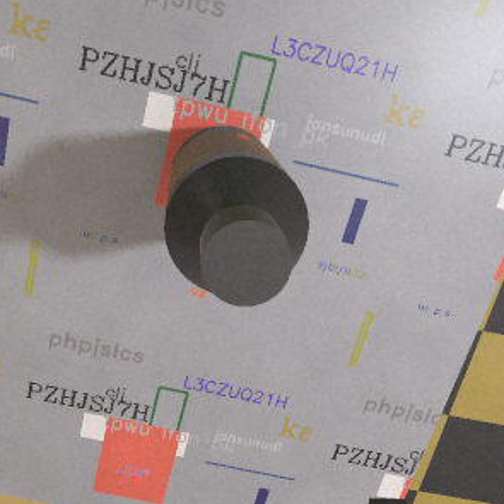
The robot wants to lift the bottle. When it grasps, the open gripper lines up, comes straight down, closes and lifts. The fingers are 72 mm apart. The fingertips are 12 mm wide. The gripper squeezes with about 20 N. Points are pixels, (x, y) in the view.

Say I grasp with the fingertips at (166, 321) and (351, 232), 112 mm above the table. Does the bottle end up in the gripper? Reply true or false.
false
